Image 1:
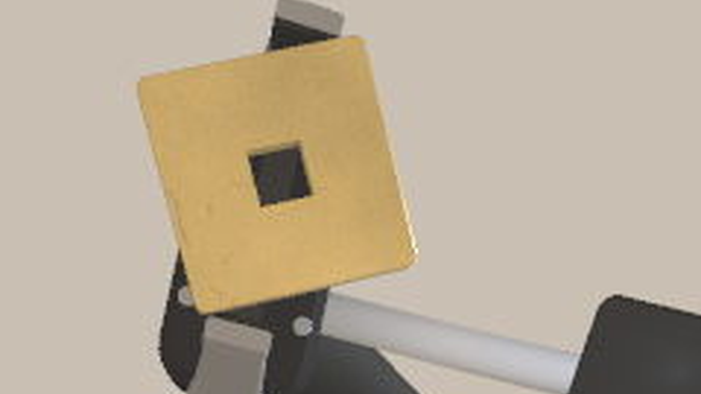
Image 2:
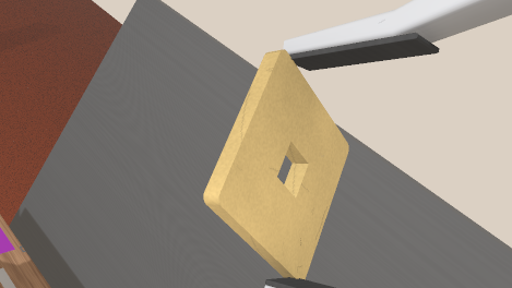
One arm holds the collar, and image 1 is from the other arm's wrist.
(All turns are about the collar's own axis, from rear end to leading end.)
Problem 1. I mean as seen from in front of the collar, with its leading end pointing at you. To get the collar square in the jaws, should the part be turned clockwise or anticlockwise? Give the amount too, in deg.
28 degrees clockwise
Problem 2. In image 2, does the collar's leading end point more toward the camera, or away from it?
away
